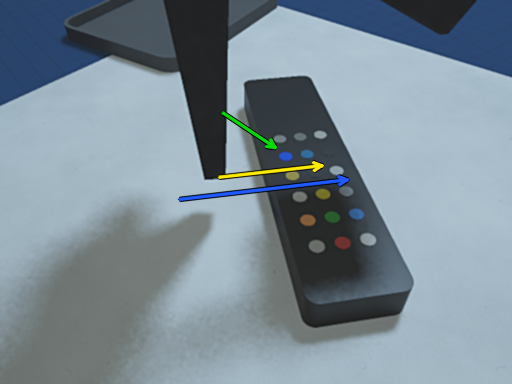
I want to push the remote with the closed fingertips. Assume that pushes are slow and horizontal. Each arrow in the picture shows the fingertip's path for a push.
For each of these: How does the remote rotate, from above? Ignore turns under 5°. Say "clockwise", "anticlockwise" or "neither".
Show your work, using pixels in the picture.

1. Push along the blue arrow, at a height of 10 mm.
Center of mass: (307, 172)
Path: (180, 199) to (347, 179)
Looking along the push, its line passes 10 mm right of the center of mass.
Pushing on the right turns it counterclockwise.
Answer: anticlockwise
